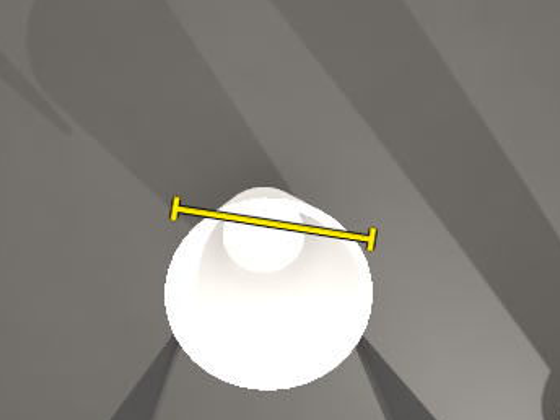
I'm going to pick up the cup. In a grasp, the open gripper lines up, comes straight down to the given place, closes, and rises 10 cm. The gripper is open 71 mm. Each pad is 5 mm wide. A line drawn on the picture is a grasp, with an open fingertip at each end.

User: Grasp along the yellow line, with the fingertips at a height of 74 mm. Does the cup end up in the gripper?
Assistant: No
